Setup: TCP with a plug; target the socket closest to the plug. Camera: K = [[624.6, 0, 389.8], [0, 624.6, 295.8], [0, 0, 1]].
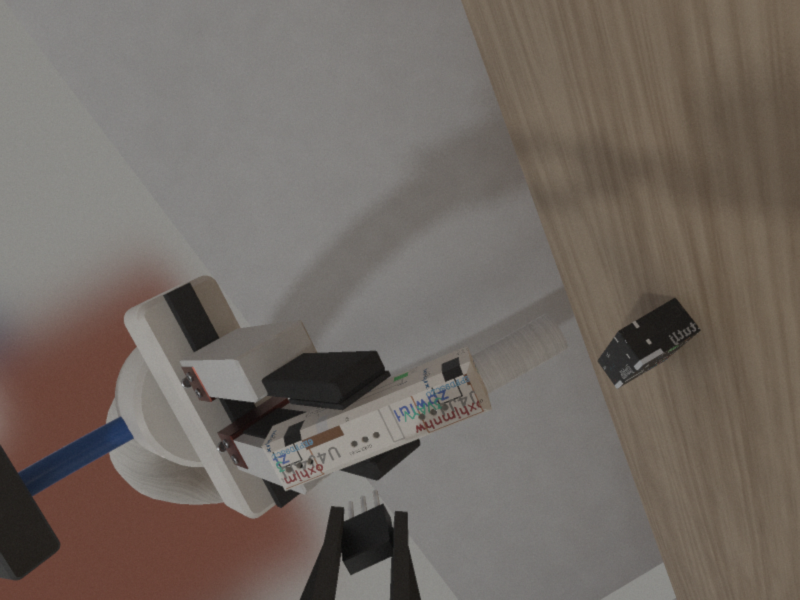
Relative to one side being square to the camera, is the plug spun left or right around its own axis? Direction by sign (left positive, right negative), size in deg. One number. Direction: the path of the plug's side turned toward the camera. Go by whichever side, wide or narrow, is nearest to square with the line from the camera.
19

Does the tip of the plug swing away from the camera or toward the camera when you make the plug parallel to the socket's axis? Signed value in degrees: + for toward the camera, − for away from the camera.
0

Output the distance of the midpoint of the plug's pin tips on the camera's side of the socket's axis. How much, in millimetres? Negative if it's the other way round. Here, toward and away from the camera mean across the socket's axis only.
-5

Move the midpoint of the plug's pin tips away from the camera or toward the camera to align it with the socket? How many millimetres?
toward, 5 mm

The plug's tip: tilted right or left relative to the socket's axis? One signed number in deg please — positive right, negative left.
-10

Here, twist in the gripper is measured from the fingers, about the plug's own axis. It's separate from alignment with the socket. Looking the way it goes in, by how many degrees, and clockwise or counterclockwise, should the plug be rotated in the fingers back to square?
It should be rotated 28° clockwise back to square.

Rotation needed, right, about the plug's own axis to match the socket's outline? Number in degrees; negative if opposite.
0
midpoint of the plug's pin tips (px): (362, 497)
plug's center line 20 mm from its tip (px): (368, 548)
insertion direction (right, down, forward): [0.06, -0.23, 0.97]
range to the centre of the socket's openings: 18.4 cm
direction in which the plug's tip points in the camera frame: [-0.11, -0.26, 0.96]
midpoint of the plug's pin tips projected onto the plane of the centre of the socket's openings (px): (370, 458)
